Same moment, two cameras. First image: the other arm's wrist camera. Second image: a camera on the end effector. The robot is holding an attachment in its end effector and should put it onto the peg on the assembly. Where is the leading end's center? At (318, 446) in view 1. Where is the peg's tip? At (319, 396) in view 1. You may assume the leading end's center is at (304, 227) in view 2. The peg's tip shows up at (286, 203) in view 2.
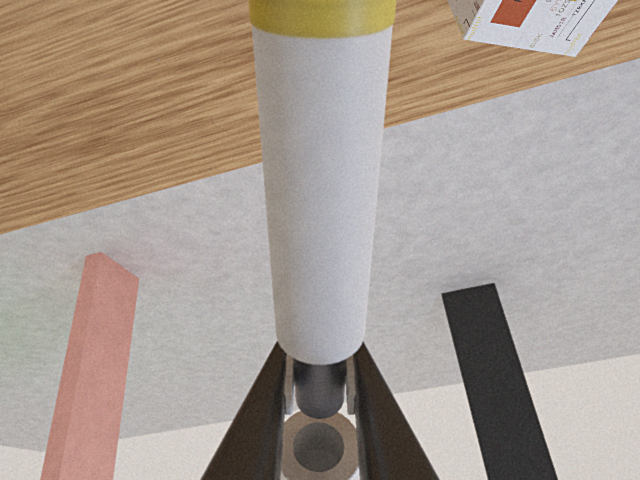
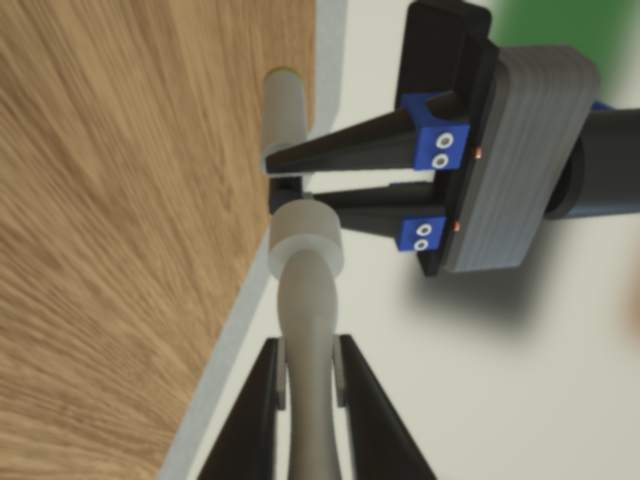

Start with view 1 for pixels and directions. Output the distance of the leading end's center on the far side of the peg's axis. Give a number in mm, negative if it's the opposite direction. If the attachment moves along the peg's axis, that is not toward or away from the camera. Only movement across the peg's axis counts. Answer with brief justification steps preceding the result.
View 1: leading end at (318, 446), peg at (319, 396)
View 2: leading end at (304, 227), peg at (286, 203)
Let g be the gap along the axis, d the offset away from view 1's camera, and s the offset to the right in view 1
s ≈ -0.3 mm
In view 1 it looks 12.6 mm out along the axis: 0.57 g - 0.82 d = 12.6
In view 2 it looks 6.1 mm across the axis (right is positive): -1.0 d + 0.01 s = 6.1
Solving: g = 13.3 mm, d = -6.1 mm
Answer: -6.1

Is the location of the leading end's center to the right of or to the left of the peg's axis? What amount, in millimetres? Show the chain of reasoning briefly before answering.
Leading end at (318, 446), peg at (319, 396)
Gap along the axis ≈ 13.3 mm
Pushed straight on, it lands at (318, 417)
Its miss has a component of 1.1 px left
Scale that way ≈ 3.89 px/mm
Offset = 1.1 / 3.89 = 0.3 mm
Answer: 0.3 mm left

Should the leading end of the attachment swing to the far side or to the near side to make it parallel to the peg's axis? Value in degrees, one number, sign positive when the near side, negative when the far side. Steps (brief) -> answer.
Leading end at (318, 446)
10 mm back along its center line: (317, 464)
If it were straight, that would be at (318, 465)
The difference has a component of 0.7 px to the far side
At about 3.49 px/mm, that's 0.7 / 3.49 = 0.2 mm
Its rear end leans asin(0.2 / 10) = 1° that way, so its leading end points to the near side
Answer: -1
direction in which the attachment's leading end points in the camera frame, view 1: [0.03, -0.78, -0.62]
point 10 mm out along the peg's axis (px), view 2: (286, 221)
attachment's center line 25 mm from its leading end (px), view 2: (306, 280)
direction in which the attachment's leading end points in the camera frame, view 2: [-0.05, -0.66, 0.75]
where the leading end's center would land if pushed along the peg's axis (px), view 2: (303, 202)
